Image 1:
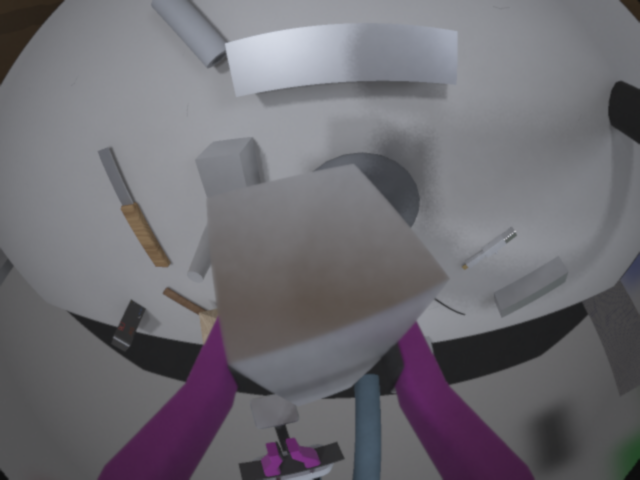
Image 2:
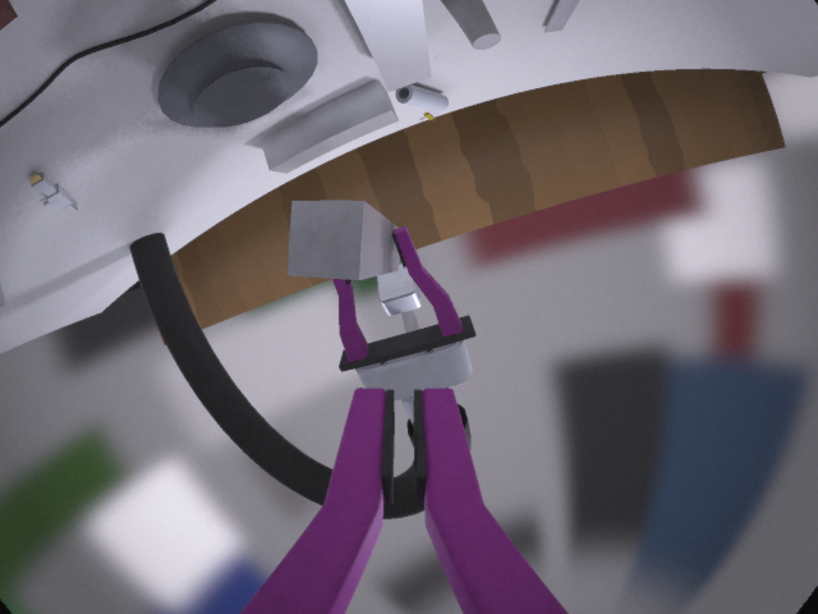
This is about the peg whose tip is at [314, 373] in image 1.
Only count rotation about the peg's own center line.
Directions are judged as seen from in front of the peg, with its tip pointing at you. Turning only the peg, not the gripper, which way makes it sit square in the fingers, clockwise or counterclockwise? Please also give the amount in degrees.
Counterclockwise, 21 deg
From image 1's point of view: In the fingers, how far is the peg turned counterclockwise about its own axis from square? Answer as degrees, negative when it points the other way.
21
